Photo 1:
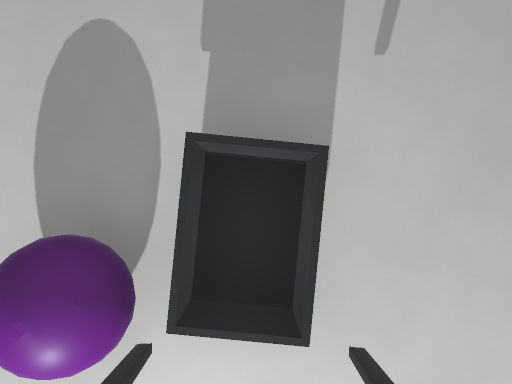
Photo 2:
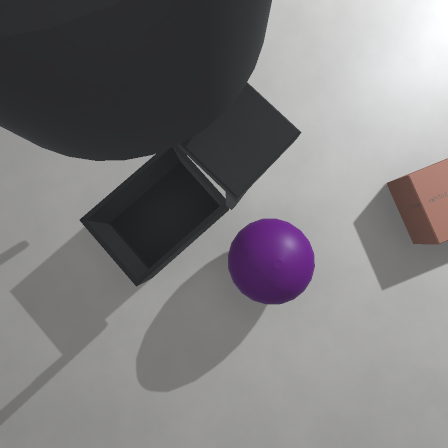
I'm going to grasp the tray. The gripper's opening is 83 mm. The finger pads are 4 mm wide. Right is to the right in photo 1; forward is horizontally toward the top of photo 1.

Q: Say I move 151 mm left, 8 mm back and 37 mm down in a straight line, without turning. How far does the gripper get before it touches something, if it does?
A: About 33 mm
